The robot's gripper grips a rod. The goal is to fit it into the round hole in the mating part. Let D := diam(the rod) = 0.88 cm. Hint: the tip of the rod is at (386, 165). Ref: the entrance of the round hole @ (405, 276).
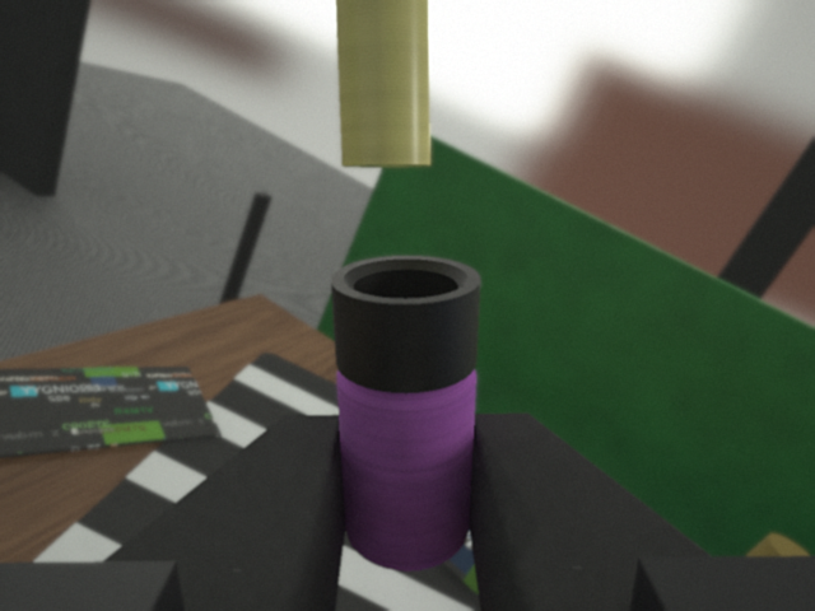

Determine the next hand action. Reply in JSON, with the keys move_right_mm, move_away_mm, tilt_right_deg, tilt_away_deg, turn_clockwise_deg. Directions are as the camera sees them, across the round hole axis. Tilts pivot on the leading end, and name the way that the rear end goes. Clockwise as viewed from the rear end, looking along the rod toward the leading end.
{"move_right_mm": 1.8, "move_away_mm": -4.6, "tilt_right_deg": 0, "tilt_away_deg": -10, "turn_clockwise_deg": 0}
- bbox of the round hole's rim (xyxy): [352, 261, 458, 295]
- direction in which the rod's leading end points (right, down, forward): [0.02, 0.98, 0.21]
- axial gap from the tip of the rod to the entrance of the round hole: 10.1 mm
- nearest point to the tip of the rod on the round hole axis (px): (405, 172)
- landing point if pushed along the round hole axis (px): (387, 263)
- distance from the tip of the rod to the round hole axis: 5.0 mm
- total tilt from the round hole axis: 9.8 degrees
